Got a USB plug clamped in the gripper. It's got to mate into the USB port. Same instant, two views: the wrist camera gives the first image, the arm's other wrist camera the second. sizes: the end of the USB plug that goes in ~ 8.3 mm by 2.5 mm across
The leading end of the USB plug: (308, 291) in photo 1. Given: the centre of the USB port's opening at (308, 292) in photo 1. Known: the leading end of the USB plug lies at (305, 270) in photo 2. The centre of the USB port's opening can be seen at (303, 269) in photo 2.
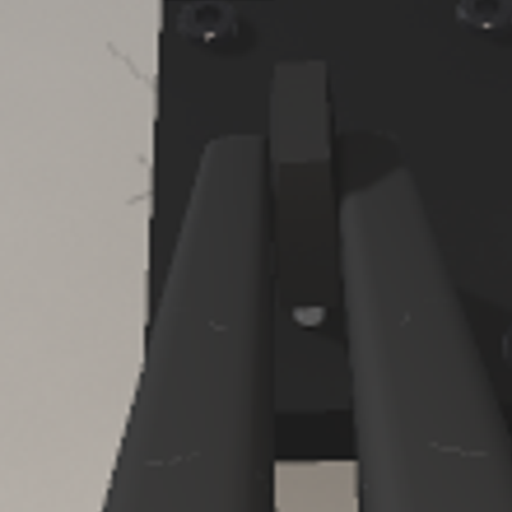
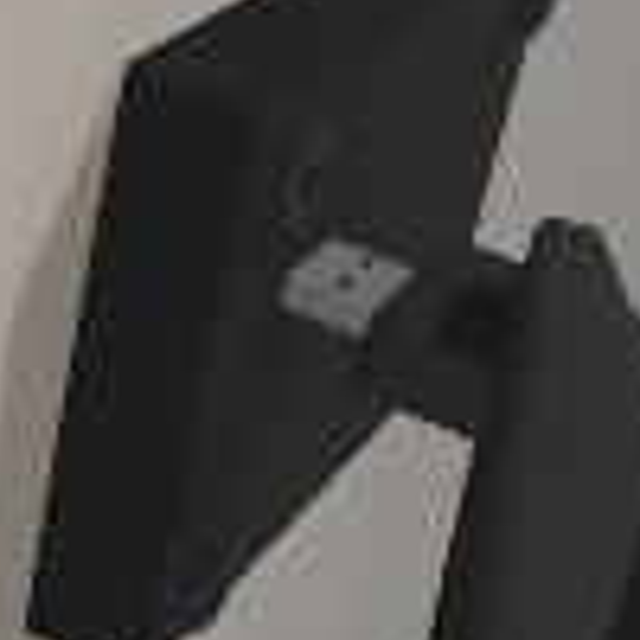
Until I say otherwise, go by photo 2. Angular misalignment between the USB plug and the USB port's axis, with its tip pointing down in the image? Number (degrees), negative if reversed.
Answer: 0
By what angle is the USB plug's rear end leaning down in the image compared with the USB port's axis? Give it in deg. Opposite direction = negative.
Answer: 0
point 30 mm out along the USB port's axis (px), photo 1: (300, 70)
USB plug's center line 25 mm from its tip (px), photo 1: (302, 111)
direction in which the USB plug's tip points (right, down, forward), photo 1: [0.01, 0.71, 0.71]
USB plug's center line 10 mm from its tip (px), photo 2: (445, 327)
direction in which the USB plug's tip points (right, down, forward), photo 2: [-0.92, -0.35, 0.18]
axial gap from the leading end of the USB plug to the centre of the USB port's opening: 0 mm
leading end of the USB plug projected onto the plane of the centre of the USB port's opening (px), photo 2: (303, 269)
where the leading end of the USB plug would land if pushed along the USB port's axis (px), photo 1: (308, 292)
